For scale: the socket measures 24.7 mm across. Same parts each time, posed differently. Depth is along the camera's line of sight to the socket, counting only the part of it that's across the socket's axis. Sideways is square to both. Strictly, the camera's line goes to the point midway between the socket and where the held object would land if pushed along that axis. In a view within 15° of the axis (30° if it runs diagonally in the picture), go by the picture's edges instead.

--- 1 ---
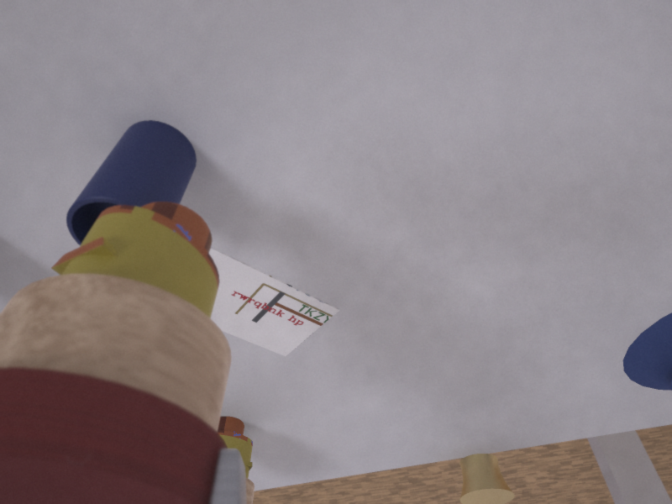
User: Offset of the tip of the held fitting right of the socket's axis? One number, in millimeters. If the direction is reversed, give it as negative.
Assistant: 14.7
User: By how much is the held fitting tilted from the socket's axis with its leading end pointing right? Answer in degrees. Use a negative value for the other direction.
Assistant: 0
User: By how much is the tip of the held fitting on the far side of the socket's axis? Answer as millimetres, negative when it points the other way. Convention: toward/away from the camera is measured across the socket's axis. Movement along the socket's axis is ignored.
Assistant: -11.1
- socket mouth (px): (114, 234)
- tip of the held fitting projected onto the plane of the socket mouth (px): (172, 231)
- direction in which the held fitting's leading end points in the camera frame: [0.00, -0.68, 0.73]

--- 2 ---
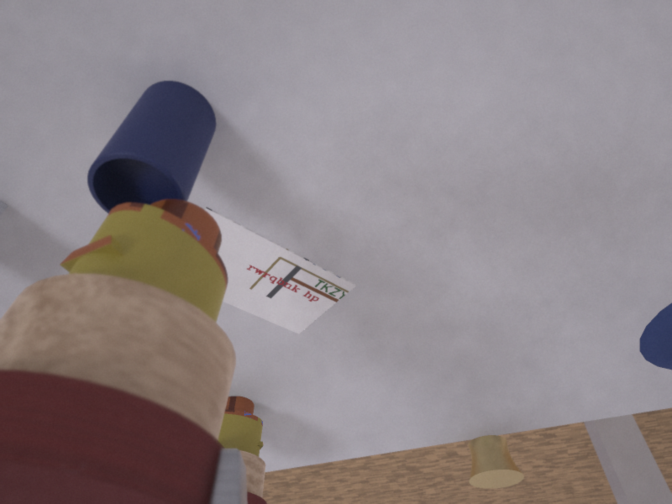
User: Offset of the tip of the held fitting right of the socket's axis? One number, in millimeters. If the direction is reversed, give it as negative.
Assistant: 15.9
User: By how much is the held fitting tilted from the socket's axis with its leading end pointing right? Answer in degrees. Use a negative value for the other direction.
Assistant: 2
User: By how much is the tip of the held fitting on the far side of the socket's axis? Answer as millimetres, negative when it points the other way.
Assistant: 1.8
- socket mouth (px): (136, 193)
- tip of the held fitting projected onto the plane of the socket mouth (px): (186, 219)
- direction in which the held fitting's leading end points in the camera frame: [0.05, -0.69, 0.72]

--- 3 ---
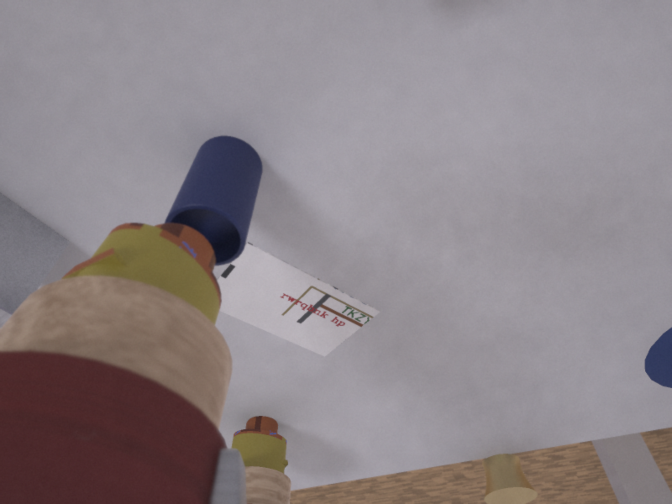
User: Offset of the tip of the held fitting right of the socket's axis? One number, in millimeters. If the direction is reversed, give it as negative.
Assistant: -6.3
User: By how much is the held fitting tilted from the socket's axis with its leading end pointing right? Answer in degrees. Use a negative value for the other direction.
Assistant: 2
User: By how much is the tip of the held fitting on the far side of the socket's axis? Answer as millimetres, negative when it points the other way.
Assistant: -0.9
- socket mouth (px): (204, 237)
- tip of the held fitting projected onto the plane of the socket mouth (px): (187, 229)
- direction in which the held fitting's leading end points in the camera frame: [0.00, -0.58, 0.81]

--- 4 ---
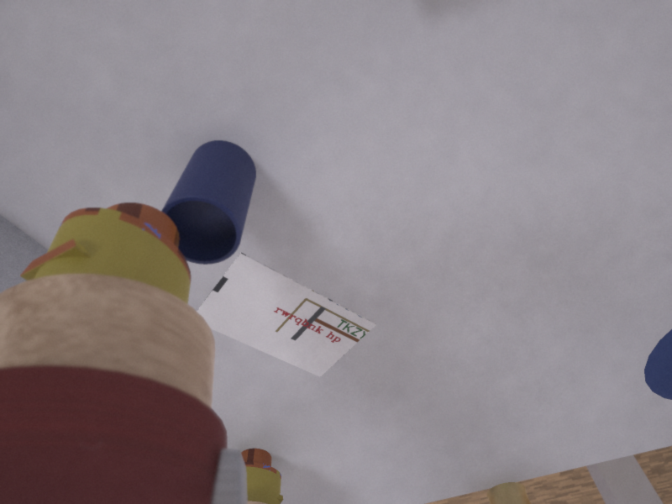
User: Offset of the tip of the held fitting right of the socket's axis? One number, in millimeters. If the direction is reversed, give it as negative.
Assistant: -16.9
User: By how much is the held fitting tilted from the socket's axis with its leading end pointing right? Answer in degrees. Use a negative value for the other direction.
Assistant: -9
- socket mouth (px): (199, 232)
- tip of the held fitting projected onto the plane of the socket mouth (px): (149, 212)
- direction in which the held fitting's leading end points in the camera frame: [-0.14, -0.68, 0.72]

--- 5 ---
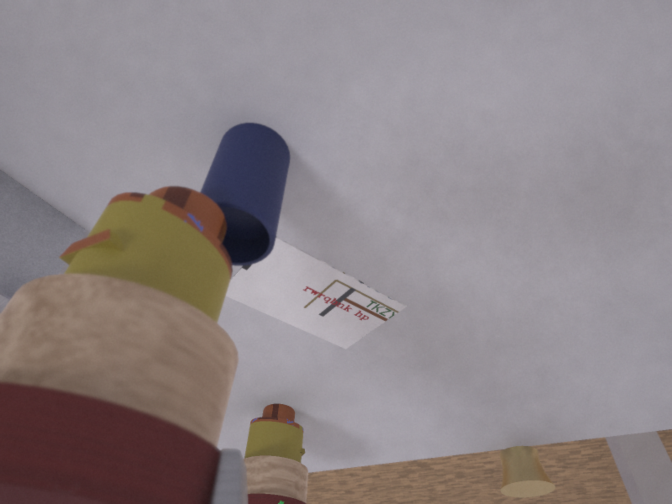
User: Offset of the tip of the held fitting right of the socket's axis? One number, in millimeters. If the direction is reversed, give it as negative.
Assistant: -14.5
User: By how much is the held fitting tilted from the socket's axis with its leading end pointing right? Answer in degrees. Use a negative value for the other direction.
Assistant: 1
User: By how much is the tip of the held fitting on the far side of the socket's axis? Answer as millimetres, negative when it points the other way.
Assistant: -5.9
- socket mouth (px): (231, 236)
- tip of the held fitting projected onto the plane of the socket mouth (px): (189, 208)
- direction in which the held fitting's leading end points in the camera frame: [0.08, -0.74, 0.66]

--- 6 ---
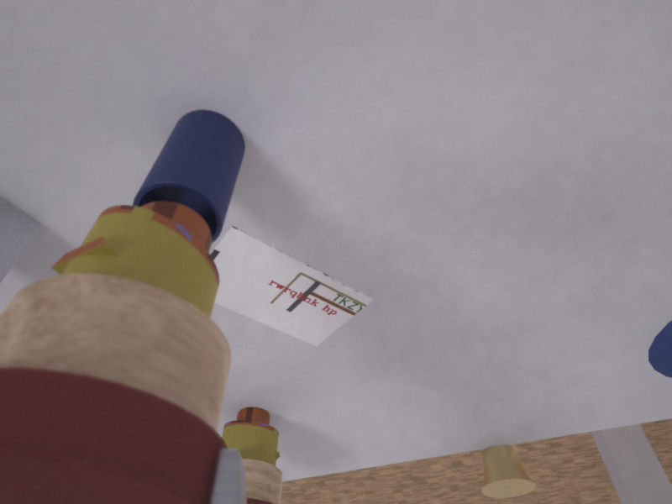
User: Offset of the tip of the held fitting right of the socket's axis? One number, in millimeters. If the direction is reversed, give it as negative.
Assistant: 0.0
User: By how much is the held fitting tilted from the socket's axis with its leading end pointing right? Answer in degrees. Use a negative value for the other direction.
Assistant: 0
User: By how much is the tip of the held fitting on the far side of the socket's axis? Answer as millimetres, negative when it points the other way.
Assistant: 0.0
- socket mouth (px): (178, 218)
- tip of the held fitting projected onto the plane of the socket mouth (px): (178, 218)
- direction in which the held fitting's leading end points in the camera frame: [0.00, -0.68, 0.73]

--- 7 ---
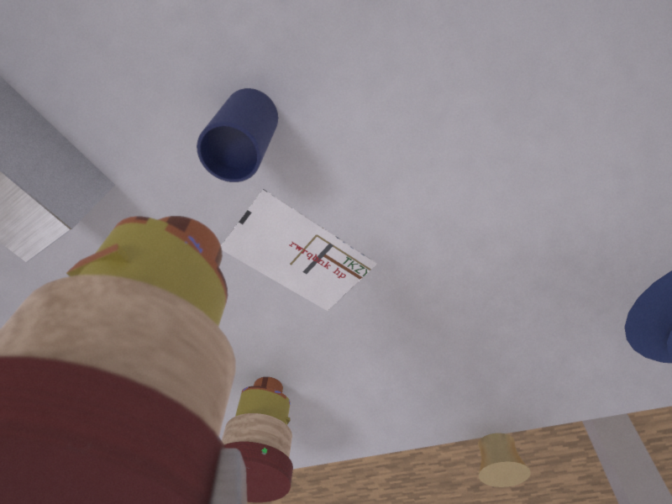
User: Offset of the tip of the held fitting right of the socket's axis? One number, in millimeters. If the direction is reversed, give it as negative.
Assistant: 2.9
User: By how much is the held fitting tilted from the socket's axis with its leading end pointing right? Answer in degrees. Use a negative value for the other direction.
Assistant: -2
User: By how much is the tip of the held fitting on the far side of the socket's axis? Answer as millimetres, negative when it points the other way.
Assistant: 0.9
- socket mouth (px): (228, 153)
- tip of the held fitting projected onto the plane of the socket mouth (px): (233, 159)
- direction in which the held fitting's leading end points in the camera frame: [0.03, -0.62, 0.79]

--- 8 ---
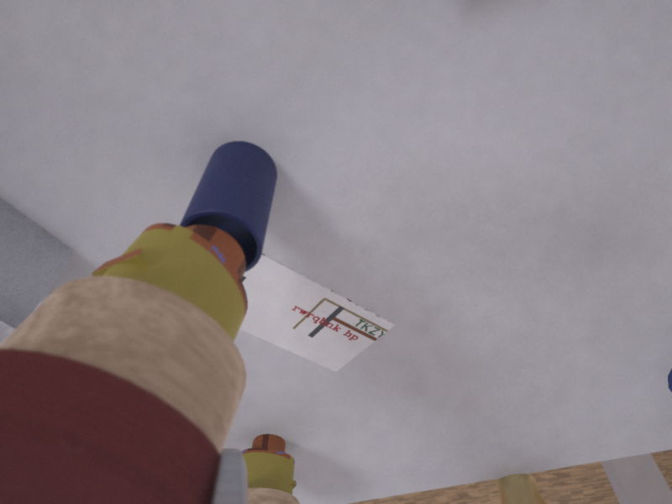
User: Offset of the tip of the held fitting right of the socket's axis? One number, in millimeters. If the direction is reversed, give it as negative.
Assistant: -1.9
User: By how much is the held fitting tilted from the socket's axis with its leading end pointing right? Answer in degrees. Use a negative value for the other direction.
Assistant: 9
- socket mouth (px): (219, 245)
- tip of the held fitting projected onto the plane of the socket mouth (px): (213, 245)
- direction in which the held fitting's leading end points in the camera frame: [0.14, -0.57, 0.81]
